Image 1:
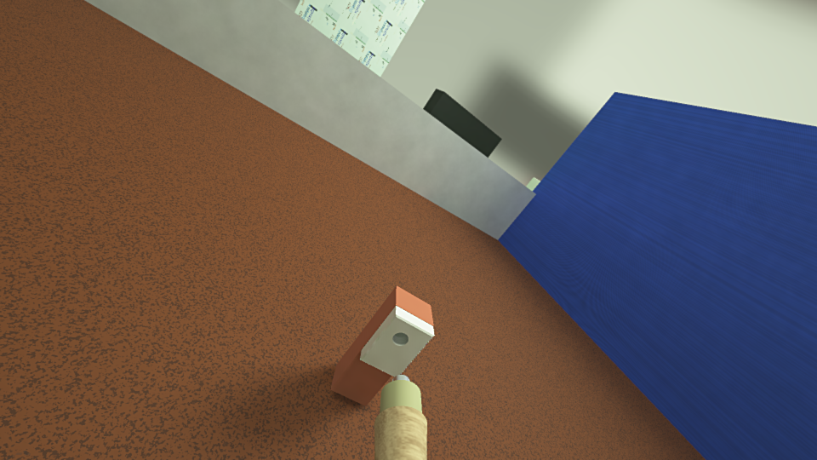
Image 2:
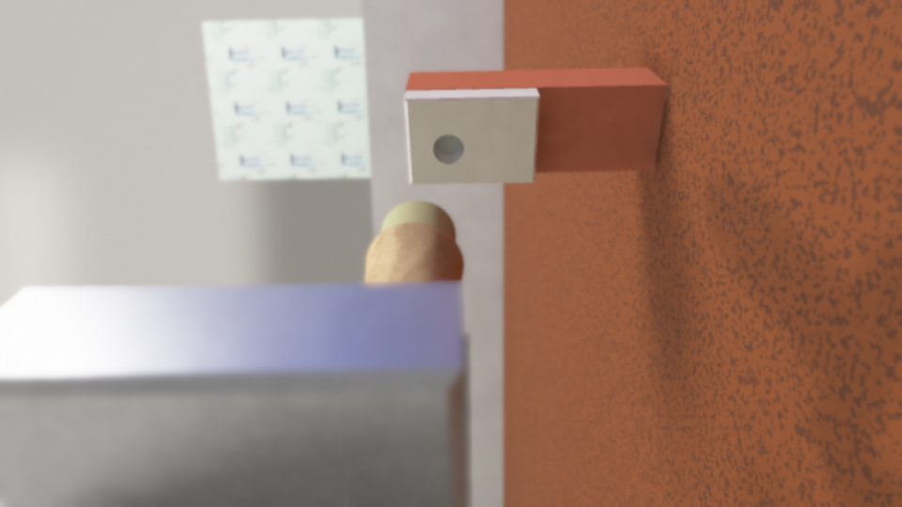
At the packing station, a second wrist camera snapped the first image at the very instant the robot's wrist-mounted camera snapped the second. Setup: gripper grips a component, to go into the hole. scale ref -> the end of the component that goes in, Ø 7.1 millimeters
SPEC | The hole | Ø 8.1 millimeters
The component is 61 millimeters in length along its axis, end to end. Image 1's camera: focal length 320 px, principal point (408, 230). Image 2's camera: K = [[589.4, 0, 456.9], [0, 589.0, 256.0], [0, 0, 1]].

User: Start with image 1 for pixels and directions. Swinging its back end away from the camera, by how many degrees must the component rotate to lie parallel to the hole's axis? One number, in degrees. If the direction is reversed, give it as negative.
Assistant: 0

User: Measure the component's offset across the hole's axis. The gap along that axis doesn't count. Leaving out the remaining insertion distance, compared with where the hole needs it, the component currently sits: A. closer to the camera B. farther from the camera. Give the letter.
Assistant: A

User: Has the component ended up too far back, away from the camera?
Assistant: No

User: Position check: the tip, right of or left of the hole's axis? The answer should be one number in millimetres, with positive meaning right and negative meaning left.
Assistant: 0.2
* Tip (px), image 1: (400, 381)
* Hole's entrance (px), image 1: (400, 339)
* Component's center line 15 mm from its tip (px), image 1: (400, 414)
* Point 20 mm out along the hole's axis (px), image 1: (400, 369)
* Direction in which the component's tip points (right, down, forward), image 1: [-0.02, -0.36, 0.93]
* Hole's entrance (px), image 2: (448, 149)
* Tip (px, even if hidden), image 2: (420, 219)
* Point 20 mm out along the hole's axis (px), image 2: (447, 180)
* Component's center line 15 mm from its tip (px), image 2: (416, 254)
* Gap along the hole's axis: 32.8 mm
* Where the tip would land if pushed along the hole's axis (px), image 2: (427, 162)
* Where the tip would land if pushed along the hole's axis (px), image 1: (401, 328)
